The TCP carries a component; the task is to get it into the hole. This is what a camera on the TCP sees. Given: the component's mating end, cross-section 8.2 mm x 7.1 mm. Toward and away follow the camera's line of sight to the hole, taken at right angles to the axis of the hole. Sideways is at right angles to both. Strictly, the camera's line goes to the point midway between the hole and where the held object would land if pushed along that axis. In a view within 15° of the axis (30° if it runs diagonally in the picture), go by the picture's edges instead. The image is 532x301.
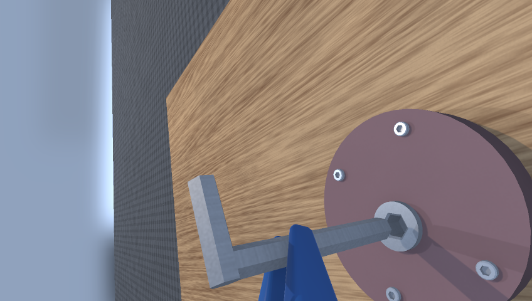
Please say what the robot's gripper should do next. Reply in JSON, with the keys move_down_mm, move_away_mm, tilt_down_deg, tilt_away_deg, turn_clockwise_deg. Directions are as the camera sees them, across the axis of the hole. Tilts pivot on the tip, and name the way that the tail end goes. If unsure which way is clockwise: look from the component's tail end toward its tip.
{"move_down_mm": 0.3, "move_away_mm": -0.2, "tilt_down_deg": -1, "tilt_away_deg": 1, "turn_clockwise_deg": 0}
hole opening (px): [394, 226]
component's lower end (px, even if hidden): [382, 227]
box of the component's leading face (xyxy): [374, 218, 390, 237]
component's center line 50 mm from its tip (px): [273, 253]
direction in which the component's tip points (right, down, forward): [0.81, 0.01, 0.58]
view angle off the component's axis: 35.5°
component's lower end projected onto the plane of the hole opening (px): [393, 225]
